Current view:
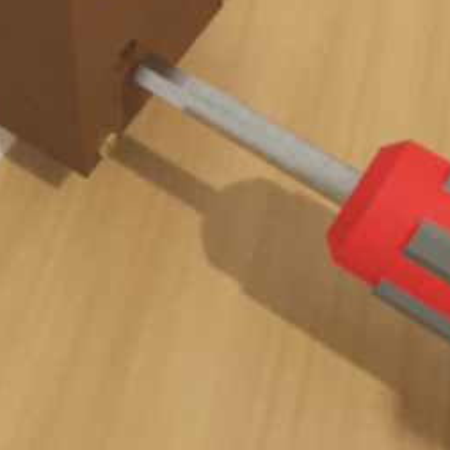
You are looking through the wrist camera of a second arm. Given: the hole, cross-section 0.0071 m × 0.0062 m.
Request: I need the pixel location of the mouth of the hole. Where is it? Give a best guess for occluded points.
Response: (126, 58)
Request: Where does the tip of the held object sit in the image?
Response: (142, 66)
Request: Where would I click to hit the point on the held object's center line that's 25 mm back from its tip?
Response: (273, 143)
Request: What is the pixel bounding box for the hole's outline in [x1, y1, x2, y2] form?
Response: [114, 40, 138, 76]
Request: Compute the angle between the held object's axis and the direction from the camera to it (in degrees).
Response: 72
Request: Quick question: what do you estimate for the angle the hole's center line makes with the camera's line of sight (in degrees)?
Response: 71
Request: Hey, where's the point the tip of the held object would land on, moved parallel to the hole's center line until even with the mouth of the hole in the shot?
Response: (131, 60)
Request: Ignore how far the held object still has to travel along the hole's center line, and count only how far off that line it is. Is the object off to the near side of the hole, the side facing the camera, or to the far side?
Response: far
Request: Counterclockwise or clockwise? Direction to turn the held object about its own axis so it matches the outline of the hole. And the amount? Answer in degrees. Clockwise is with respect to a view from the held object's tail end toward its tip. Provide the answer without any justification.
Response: 0 deg
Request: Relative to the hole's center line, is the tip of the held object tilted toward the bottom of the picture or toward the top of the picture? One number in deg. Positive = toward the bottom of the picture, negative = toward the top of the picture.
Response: -1
